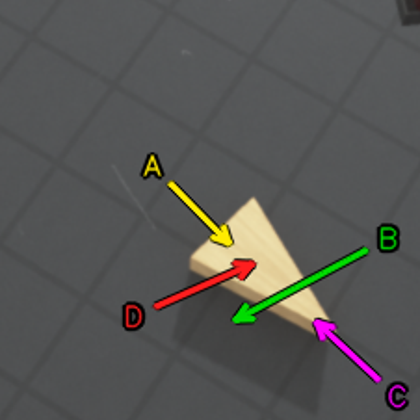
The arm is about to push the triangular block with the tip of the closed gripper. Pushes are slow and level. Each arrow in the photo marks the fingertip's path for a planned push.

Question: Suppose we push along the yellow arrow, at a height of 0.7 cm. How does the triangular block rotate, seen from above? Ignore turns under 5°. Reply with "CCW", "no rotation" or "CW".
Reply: no rotation
